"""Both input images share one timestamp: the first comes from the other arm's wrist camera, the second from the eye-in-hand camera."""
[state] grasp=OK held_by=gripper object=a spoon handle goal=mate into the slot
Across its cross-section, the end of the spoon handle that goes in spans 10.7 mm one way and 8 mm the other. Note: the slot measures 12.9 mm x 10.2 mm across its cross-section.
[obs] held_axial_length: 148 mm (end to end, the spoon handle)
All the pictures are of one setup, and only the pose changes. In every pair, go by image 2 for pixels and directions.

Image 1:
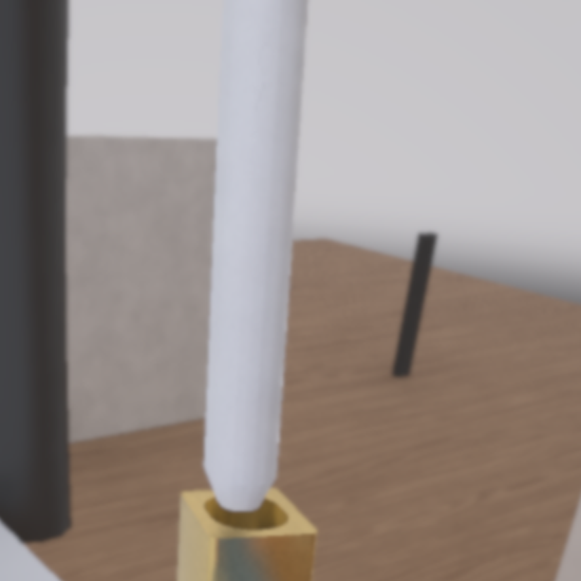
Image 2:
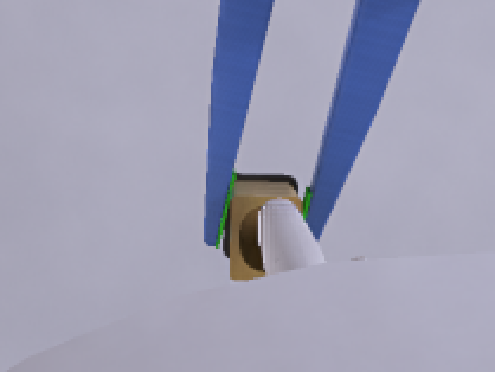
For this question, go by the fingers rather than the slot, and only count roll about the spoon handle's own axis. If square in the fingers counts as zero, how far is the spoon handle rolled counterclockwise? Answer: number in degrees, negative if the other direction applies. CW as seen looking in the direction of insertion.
-1

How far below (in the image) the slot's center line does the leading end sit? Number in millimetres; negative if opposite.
-3.2

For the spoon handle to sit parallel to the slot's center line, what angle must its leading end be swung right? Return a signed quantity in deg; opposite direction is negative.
0

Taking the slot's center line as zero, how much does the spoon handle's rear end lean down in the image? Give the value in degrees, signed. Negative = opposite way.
+1

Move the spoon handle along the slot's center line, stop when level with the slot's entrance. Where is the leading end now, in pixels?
(277,222)

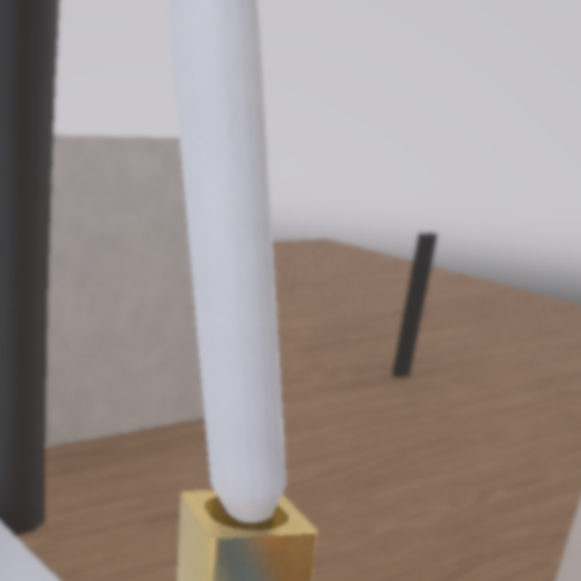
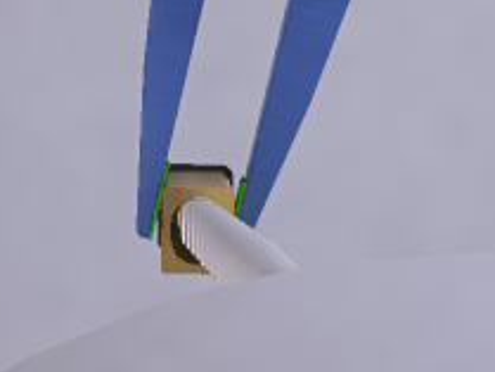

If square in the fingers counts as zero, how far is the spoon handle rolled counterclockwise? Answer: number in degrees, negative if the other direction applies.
+13

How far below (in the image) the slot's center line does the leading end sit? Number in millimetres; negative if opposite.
-1.6

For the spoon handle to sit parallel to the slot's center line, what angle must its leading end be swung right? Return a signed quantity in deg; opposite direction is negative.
+8

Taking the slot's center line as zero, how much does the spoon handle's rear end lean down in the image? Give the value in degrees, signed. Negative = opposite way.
0

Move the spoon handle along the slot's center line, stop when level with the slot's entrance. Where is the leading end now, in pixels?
(197,222)

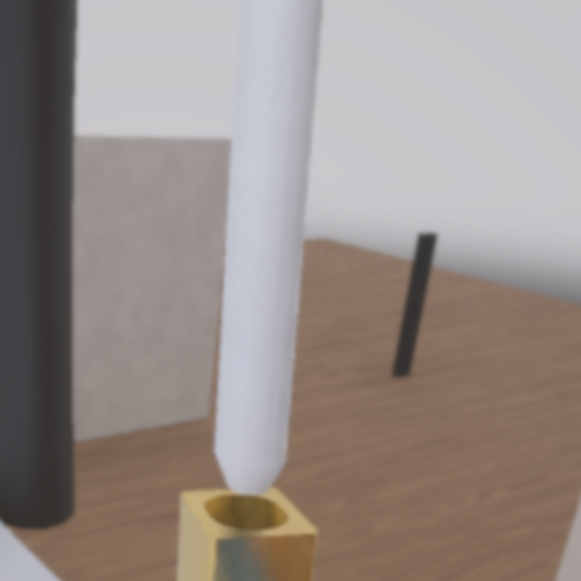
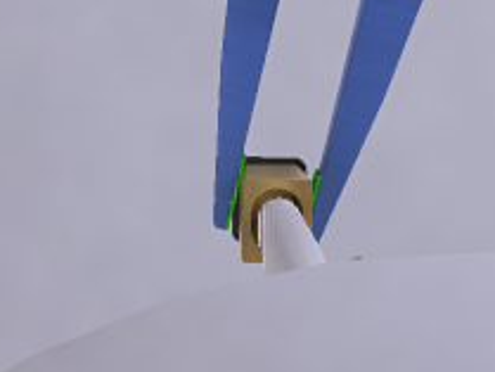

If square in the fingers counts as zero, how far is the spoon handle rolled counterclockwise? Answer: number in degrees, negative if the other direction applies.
0

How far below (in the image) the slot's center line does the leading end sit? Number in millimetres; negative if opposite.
0.0

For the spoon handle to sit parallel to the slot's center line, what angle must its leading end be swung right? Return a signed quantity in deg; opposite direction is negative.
0

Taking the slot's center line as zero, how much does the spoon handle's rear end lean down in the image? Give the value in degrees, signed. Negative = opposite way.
0

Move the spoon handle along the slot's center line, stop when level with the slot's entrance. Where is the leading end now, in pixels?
(277,221)

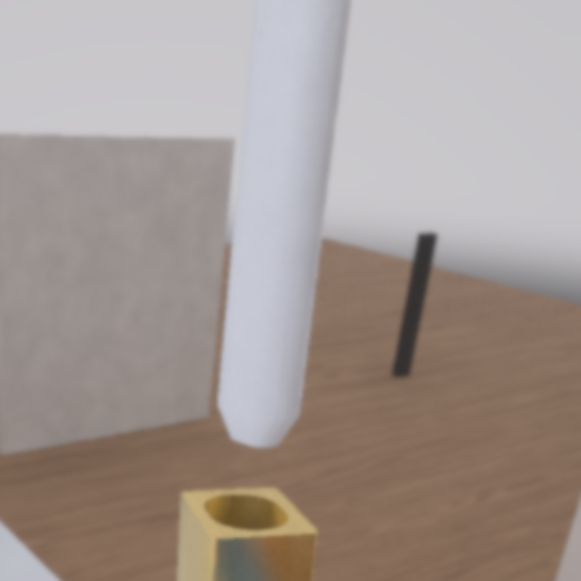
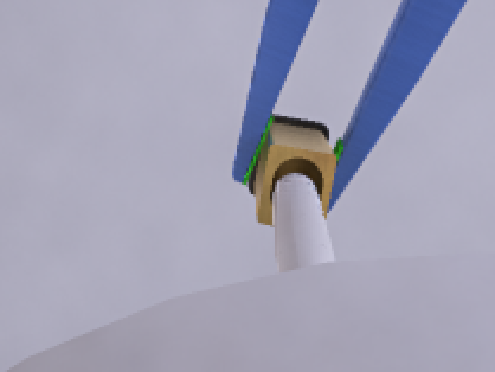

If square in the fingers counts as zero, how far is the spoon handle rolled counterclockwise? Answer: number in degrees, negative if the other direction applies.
+22

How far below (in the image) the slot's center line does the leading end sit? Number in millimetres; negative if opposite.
-0.2

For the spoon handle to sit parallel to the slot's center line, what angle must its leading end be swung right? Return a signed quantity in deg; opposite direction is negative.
-2

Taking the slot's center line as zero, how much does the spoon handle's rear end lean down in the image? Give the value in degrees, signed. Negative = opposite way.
-1

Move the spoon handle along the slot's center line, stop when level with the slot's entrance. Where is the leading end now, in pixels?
(294,188)
